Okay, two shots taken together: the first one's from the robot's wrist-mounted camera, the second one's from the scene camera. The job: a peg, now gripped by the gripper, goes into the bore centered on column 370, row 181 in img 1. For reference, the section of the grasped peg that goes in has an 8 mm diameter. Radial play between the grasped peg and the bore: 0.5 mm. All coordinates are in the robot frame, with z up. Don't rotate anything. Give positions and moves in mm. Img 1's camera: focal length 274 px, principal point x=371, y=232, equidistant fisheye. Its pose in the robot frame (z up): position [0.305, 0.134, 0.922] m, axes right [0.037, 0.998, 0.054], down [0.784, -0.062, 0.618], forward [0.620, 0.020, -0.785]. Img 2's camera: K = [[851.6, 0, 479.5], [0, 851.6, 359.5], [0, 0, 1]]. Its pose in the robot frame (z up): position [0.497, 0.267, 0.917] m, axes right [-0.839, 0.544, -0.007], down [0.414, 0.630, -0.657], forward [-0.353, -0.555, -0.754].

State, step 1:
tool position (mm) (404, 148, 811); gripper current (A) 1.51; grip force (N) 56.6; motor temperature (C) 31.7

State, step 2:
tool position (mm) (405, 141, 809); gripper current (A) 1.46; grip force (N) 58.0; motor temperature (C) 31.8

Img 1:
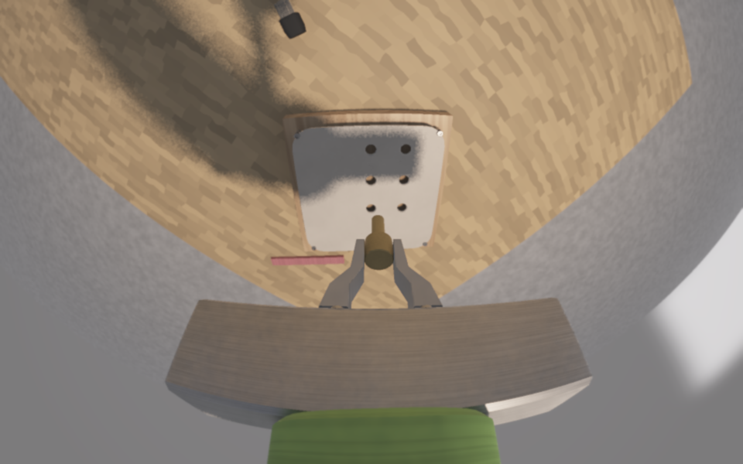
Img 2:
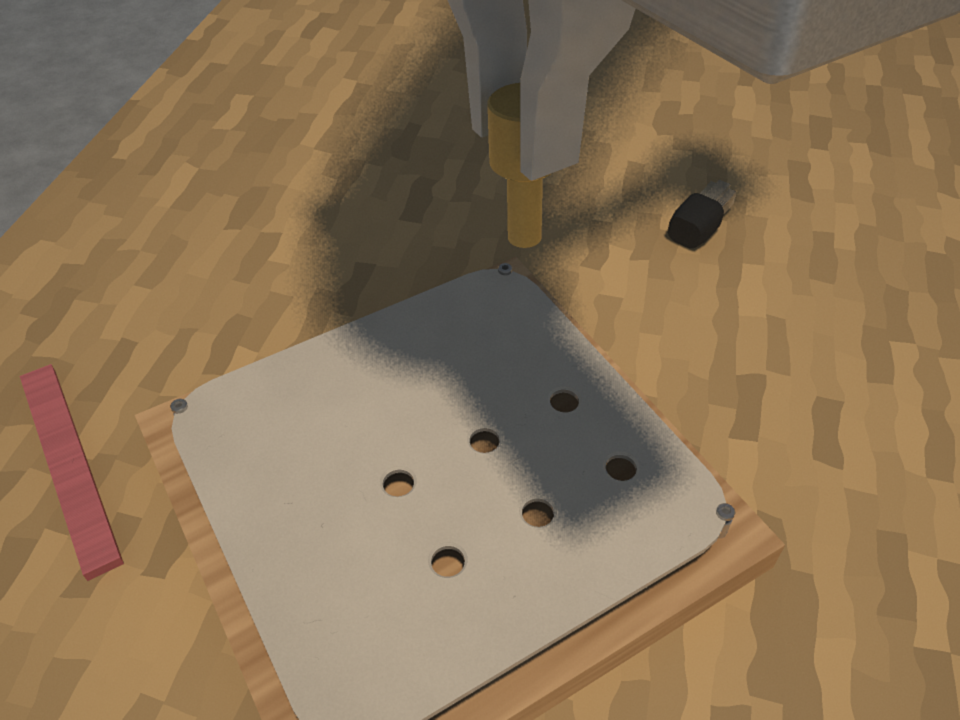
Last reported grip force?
58.0 N
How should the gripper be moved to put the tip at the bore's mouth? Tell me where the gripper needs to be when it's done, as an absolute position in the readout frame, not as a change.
(416, 140, 735)
